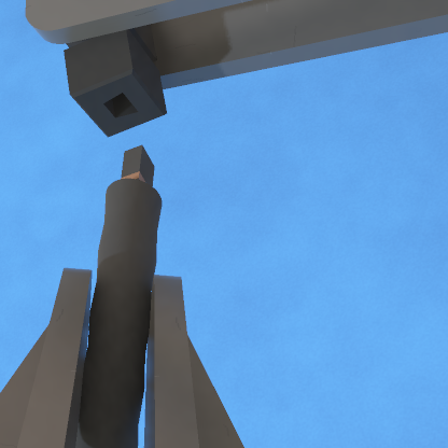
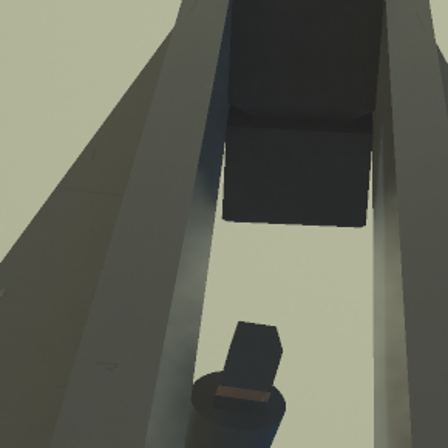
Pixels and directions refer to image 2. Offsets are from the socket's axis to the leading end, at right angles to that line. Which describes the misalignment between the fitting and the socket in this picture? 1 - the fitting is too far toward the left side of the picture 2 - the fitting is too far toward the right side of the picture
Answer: 1
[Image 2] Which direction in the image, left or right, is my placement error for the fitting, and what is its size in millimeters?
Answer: Left, 2.4 mm
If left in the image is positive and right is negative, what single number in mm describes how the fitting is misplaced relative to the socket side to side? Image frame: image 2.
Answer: +2.4 mm
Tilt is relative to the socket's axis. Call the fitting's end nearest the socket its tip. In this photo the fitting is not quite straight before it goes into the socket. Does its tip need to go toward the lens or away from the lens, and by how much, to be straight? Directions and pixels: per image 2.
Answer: Away from the lens, 9.2°
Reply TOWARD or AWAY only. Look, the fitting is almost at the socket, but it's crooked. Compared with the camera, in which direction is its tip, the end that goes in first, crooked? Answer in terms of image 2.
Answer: TOWARD
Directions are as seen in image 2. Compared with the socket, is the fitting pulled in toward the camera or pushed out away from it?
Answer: Pulled in
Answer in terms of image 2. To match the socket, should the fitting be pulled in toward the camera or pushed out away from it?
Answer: Pushed out
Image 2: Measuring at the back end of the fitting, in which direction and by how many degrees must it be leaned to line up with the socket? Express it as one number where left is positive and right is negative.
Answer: -10.5°
